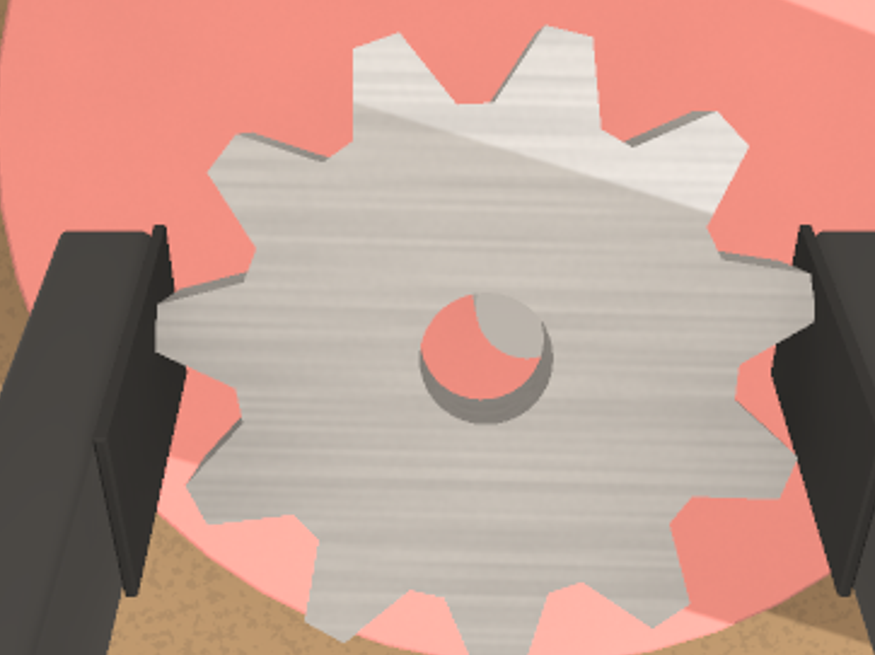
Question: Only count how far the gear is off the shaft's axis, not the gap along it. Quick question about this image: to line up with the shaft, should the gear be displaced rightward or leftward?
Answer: It should be displaced rightward.
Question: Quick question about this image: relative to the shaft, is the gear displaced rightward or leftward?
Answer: It's displaced leftward.
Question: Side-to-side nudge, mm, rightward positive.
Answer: 5.6 mm
